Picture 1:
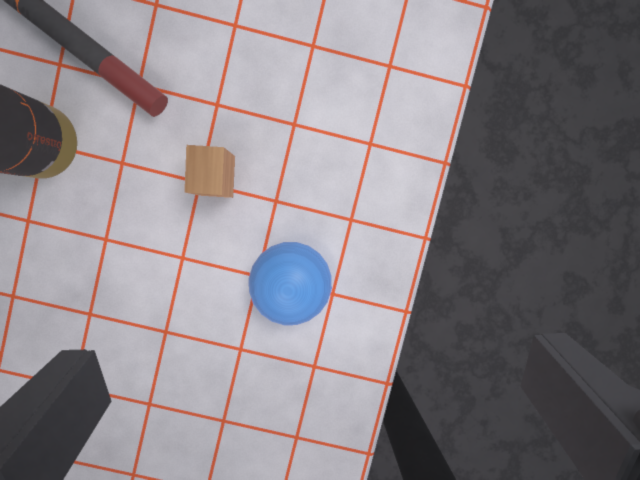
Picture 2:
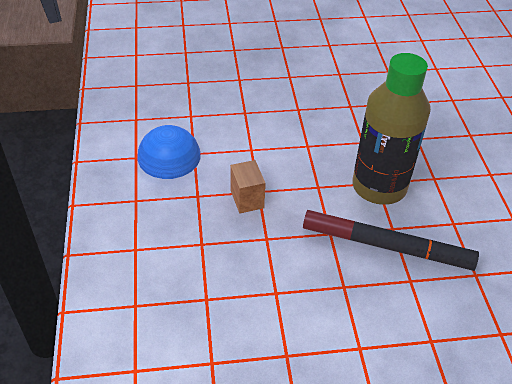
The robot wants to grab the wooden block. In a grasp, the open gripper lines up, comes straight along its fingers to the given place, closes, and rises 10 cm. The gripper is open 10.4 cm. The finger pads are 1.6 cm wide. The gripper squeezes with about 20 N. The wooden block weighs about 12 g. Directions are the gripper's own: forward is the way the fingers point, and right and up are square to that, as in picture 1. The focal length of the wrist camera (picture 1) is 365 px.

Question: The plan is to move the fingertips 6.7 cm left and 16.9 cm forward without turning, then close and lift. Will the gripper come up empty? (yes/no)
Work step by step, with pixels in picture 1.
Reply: Open fingertips: [133, 191] and [289, 187]
Their height above the table: 0.6 cm
Way in: clear.
The fingers overlap it by 2.5 cm from their tips.
Width at the pads: 2.2 cm
Once gripped, the pads press on it head-on.
Weight: about 12 g
Center of mass: [211, 173]
The pads can hold that.
Answer: no

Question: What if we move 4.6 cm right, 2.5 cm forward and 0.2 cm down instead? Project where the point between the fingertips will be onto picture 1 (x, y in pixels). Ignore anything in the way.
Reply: [461, 310]

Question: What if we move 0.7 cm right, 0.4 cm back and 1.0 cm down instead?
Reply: [347, 411]
